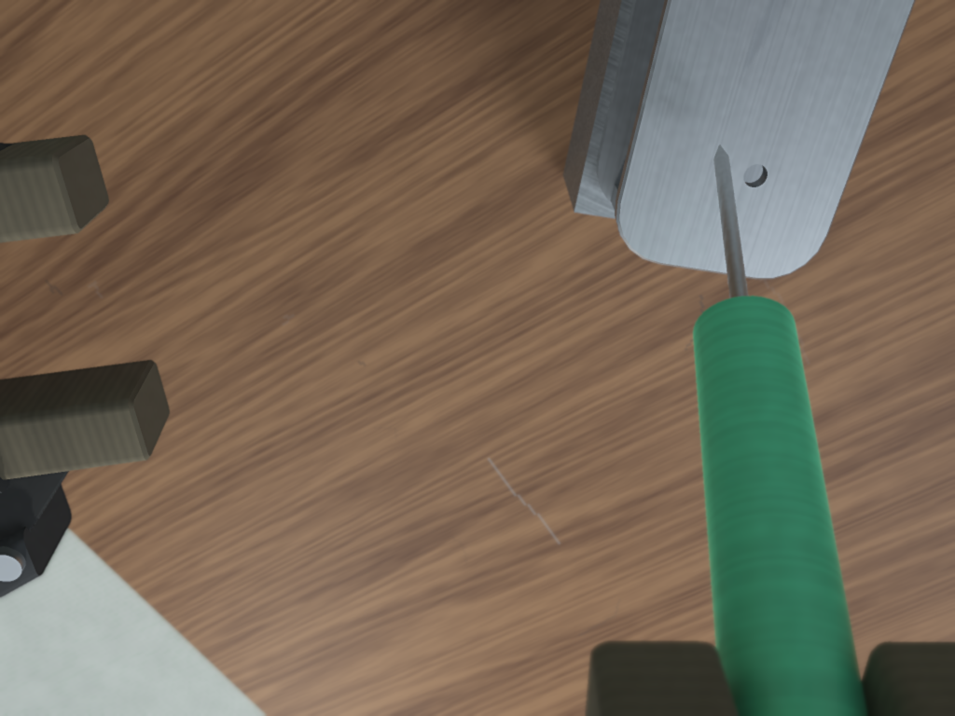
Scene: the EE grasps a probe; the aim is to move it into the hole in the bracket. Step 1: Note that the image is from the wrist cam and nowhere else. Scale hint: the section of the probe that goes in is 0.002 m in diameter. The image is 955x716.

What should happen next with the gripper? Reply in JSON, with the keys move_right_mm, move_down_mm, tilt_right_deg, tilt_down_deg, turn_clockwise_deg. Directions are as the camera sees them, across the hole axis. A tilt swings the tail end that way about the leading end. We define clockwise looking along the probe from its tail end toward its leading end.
{"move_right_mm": 6.9, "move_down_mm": 5.4, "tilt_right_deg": 6, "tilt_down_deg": -20, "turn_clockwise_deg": 0}
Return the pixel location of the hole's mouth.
[755, 175]
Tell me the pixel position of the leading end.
[719, 145]
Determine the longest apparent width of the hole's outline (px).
25 px
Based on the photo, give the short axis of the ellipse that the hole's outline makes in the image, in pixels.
22 px
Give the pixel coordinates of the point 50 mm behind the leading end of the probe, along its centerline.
[758, 447]
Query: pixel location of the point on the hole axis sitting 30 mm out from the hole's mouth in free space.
[831, 252]
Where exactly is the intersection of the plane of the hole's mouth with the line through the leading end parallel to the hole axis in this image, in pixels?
[711, 137]
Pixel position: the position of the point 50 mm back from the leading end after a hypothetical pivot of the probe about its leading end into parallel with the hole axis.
[867, 297]
